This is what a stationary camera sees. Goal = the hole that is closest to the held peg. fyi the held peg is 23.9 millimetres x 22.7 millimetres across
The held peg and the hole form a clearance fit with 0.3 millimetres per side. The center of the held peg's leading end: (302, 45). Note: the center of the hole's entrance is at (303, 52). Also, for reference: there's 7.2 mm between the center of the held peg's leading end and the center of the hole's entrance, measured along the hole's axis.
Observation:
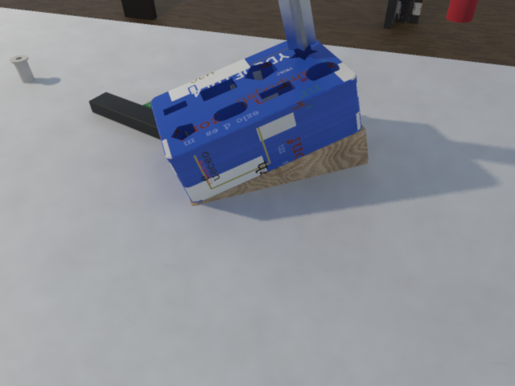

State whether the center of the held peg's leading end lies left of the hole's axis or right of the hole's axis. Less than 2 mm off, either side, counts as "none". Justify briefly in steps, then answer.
Tip at (302, 45), hole at (303, 52)
Gap along the axis ≈ 7.2 mm
Pushed straight in, it lands at (303, 52)
Its miss has a component of 0.3 px right
Scale that way ≈ 1.17 px/mm
Offset = 0.3 / 1.17 = 0.3 mm
Answer: none

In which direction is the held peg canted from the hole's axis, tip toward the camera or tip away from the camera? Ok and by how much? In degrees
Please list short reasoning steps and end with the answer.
If it were straight, the held peg would be seen about 63° from end-on
It's seen about 61° from end-on
Its rear end leans 63 - 61 = 2° toward the camera, so its tip points away from the camera
Answer: Away, 2 deg

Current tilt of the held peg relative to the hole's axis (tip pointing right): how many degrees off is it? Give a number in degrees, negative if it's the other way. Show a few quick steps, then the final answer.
Tip at (302, 45)
30 mm back along its center line: (295, 11)
If it were straight, that would be at (295, 10)
The difference has a component of 0.3 px right
At about 1.27 px/mm, that's 0.3 / 1.27 = 0.2 mm
Its rear end leans asin(0.2 / 30) = 0° that way
Answer: 0
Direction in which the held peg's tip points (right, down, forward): [0.25, 0.64, 0.73]
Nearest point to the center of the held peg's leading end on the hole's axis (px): (301, 45)
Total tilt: 2 deg
